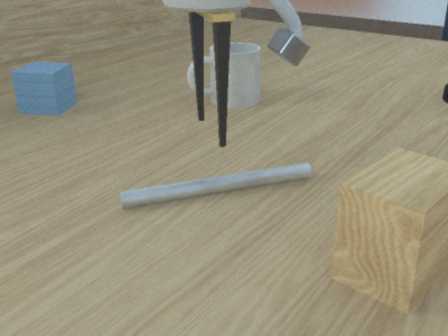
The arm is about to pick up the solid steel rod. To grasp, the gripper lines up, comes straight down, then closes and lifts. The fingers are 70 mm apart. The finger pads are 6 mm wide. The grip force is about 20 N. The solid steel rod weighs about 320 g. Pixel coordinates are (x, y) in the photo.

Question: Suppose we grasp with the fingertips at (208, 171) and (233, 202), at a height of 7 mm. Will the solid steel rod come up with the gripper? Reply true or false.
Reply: true
